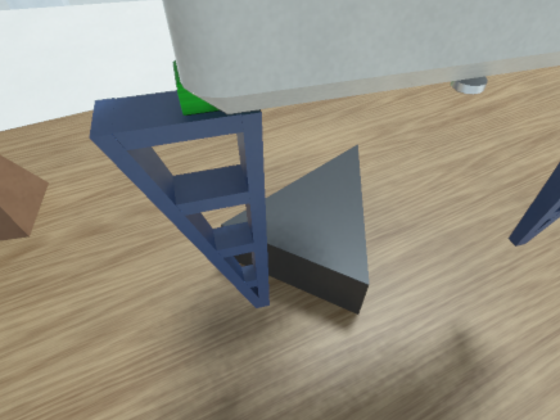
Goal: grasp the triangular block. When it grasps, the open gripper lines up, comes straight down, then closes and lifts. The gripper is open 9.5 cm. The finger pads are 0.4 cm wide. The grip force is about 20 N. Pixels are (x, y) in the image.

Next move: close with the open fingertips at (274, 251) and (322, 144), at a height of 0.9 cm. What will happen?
A finger hits the triangular block on the way in.
